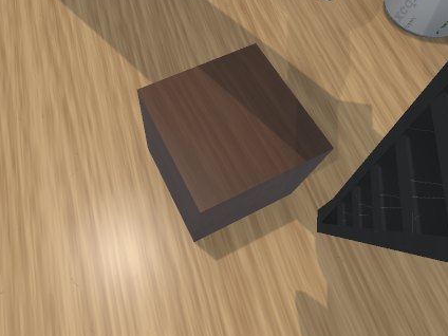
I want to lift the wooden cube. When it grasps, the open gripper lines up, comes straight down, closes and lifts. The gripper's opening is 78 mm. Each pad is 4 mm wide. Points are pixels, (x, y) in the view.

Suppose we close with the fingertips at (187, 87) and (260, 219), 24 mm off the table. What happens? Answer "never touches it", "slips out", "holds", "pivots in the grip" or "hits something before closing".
holds
